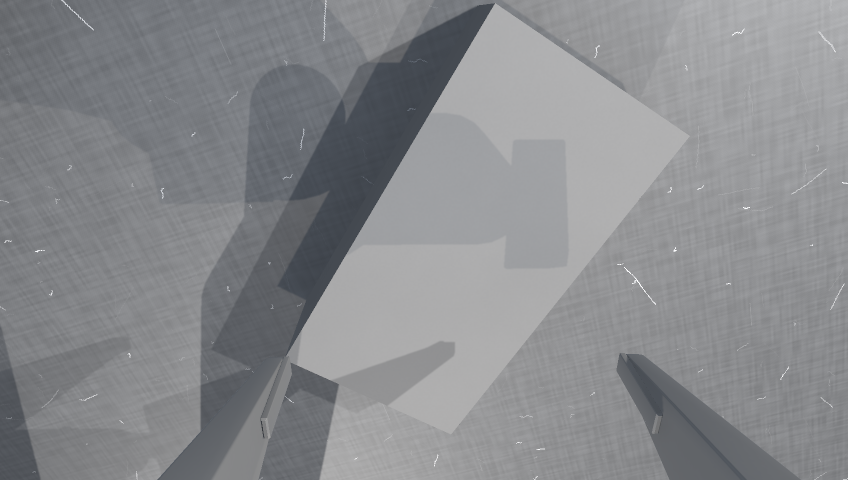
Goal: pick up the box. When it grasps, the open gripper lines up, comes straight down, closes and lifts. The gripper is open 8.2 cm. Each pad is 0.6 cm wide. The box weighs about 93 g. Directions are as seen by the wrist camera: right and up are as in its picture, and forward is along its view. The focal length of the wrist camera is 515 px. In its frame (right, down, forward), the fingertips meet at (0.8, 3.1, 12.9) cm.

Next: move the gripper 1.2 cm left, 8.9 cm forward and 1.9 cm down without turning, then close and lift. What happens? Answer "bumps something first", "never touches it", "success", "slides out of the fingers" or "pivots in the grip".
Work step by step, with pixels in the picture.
Open fingertips: (317, 359) and (510, 357)
Their height above the table: 0.9 cm
Way in: clear.
The fingers overlap it by 3.2 cm from their tips.
They meet a corner or a slope.
That's too steep for friction to hold.
Answer: slides out of the fingers
